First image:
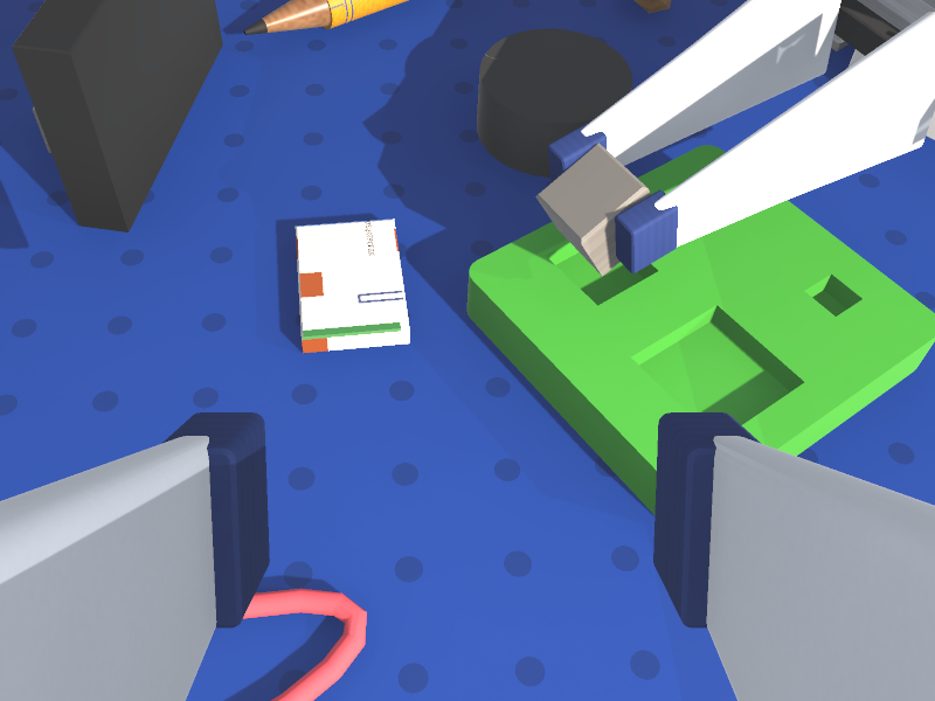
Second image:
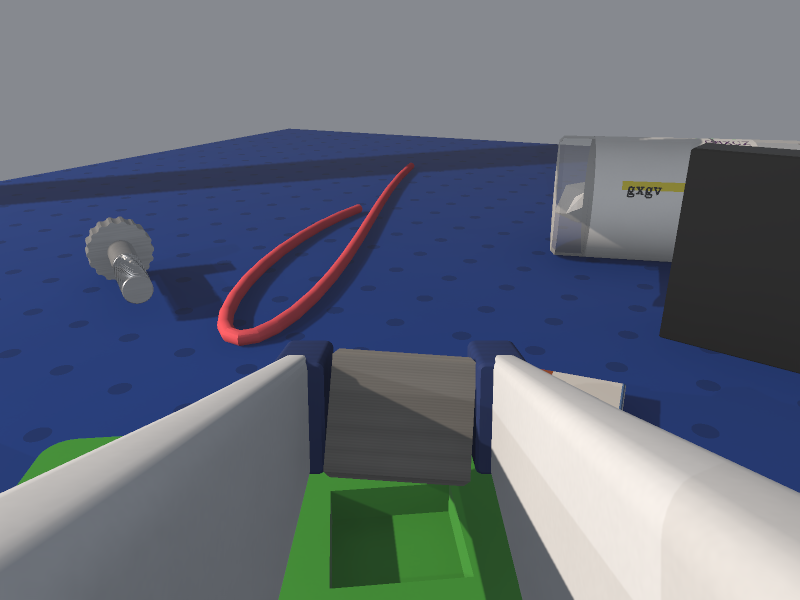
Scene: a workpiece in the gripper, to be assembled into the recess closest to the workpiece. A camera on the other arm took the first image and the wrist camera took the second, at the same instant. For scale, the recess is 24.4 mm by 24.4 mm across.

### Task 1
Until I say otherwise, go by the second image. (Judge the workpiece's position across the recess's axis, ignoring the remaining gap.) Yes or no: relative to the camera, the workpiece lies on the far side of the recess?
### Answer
No

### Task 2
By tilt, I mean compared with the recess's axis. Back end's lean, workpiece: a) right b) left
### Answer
a

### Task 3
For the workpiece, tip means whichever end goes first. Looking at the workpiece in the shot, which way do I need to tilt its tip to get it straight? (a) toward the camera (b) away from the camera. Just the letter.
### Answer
b
